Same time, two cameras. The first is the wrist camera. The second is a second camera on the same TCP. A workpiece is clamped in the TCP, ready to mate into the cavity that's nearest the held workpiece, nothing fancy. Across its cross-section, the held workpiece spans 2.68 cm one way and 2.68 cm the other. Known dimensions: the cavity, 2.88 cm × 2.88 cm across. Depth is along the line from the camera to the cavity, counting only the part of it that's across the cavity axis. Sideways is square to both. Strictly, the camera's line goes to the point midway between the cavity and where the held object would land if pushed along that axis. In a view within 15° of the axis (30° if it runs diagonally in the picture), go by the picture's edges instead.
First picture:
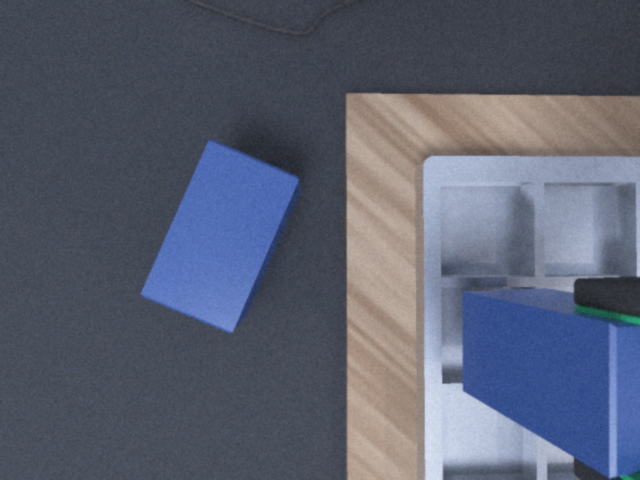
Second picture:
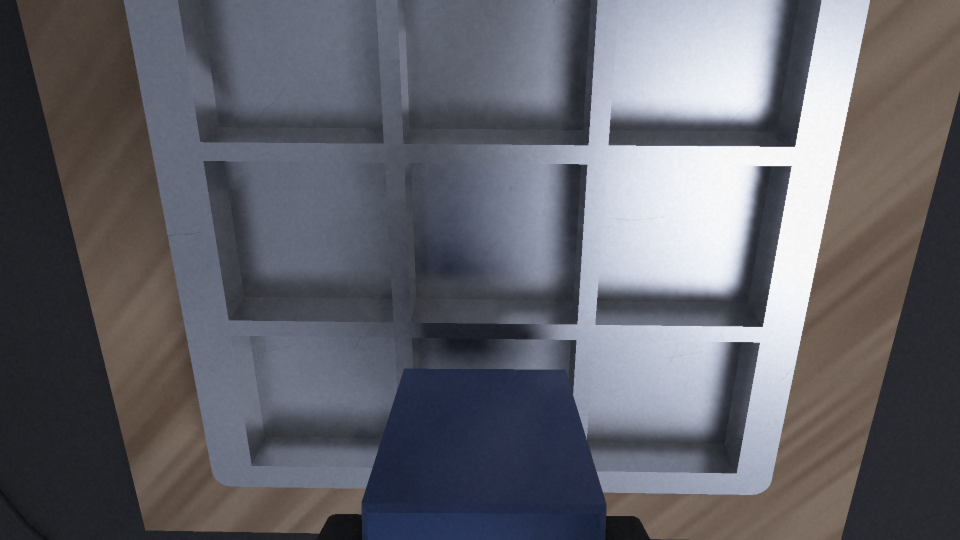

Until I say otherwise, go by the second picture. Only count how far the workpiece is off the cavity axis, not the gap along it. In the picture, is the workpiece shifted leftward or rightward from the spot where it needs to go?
It's shifted leftward.
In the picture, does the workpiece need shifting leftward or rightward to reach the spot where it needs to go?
It needs shifting rightward.
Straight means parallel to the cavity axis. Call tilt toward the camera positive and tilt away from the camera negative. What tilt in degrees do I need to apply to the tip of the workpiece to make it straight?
+14°
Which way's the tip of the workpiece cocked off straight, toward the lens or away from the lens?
Away
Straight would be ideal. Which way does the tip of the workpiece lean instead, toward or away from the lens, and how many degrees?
Away from the lens, 14°
